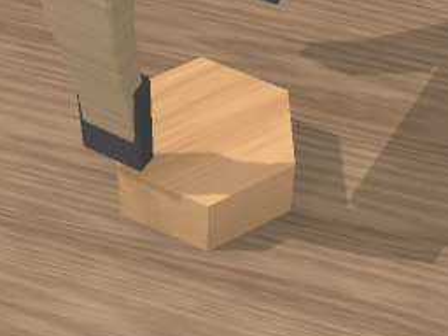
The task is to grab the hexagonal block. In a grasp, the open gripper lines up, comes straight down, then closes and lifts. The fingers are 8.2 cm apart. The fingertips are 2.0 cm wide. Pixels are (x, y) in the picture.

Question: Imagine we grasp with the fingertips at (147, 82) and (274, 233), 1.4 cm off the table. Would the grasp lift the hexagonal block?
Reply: Yes
